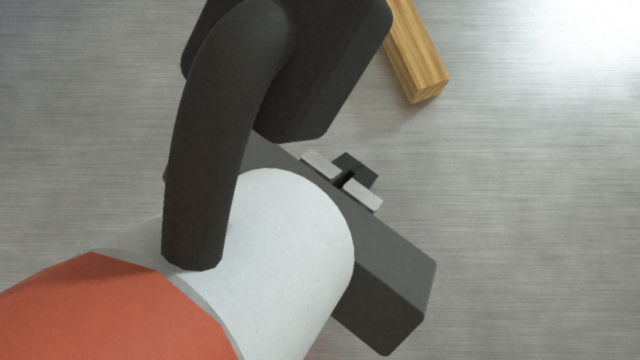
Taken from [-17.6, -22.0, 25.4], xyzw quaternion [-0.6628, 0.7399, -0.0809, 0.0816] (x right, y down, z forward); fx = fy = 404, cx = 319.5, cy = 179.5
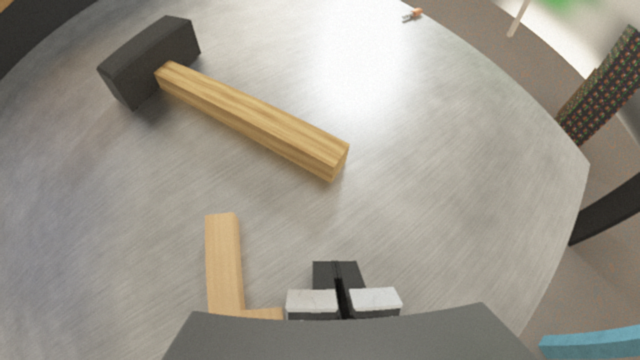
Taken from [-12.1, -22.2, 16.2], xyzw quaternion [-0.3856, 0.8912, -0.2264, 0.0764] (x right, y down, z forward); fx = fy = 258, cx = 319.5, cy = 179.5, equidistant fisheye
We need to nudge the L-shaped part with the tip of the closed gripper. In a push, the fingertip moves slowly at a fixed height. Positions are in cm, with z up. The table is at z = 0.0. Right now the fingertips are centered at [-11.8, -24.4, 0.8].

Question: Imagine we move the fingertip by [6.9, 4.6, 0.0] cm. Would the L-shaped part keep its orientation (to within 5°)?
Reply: No

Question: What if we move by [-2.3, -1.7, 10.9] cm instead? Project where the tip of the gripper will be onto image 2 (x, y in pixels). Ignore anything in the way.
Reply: [502, 230]
